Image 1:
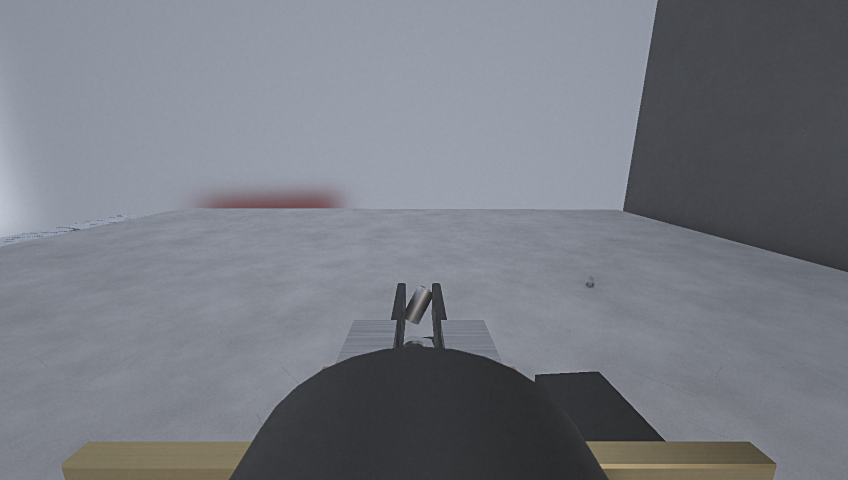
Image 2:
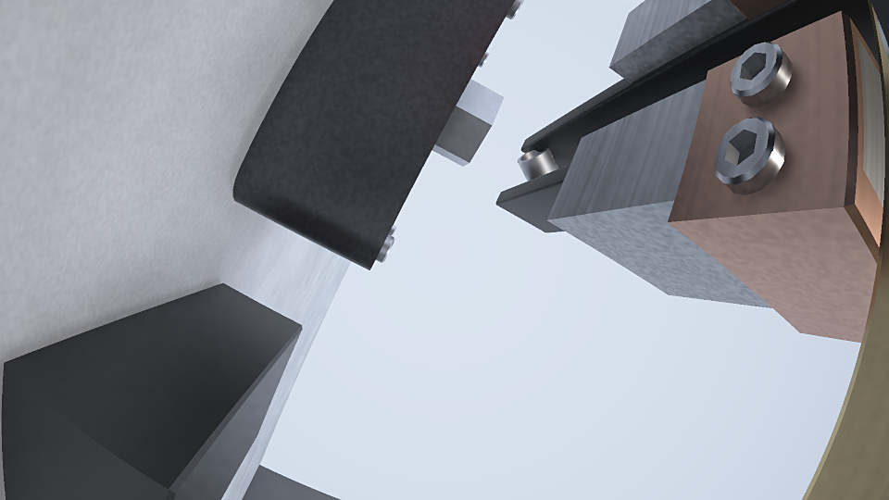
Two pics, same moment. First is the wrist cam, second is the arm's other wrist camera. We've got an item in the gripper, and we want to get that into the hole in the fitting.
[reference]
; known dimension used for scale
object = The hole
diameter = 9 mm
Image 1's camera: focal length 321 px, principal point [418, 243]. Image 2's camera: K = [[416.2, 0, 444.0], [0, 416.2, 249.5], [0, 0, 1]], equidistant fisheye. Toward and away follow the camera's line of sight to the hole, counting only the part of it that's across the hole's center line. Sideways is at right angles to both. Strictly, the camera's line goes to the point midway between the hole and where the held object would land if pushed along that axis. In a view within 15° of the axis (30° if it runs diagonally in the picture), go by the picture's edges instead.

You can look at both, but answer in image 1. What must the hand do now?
Swing the item's rear end 28° left and 17° towards the camera, pivoting on its tip. Shift the item 2.0 mm right and 0.9 mm towards the camera. Then slide it straight in.
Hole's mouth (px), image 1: [414, 346]
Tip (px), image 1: [410, 319]
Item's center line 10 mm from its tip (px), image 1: [420, 300]
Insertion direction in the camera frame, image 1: [0.00, 0.97, 0.26]
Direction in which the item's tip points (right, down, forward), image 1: [-0.46, 0.88, -0.04]
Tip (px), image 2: [532, 153]
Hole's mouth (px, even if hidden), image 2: [482, 132]
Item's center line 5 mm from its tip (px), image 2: [541, 171]
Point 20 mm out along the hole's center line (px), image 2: [552, 172]
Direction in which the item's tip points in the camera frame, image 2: [-0.50, -0.80, -0.34]
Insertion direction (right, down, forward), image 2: [-0.88, -0.45, -0.15]
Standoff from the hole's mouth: 13.6 mm
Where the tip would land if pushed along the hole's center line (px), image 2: [485, 127]
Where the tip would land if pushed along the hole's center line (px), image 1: [410, 345]

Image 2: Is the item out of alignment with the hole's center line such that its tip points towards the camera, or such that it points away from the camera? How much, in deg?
4° towards

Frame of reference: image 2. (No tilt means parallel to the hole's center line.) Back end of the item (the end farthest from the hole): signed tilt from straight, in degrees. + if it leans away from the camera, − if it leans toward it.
4°
